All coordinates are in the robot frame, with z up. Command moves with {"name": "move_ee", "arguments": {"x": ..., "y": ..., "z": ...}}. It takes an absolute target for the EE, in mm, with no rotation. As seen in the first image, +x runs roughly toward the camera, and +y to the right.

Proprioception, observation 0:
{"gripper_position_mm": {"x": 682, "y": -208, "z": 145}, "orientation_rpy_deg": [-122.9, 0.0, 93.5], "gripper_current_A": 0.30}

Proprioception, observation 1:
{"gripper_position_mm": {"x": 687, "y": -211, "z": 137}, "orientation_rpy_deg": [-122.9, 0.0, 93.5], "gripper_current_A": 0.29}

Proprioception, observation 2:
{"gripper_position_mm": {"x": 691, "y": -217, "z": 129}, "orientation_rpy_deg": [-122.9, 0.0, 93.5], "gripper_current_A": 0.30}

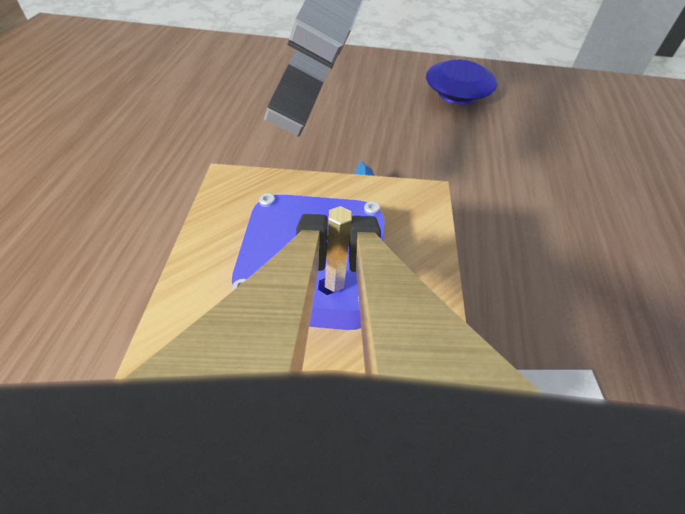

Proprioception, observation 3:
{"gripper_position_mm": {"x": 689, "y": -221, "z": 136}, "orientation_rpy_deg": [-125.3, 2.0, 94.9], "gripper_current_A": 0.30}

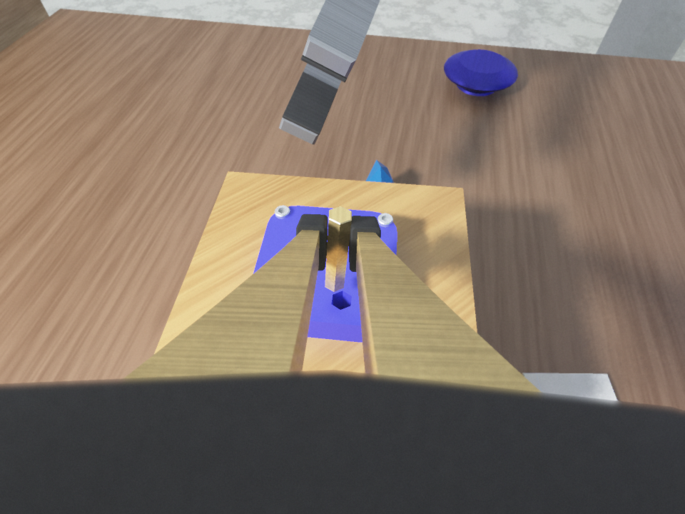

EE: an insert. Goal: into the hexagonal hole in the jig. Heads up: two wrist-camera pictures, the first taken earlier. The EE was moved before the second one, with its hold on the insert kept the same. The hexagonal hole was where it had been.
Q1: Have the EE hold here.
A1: {"name": "move_ee", "arguments": {"x": 689, "y": -221, "z": 136}}
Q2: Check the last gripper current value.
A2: 0.30 A
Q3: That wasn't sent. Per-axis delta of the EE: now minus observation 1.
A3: {"x": 2, "y": -10, "z": -1}
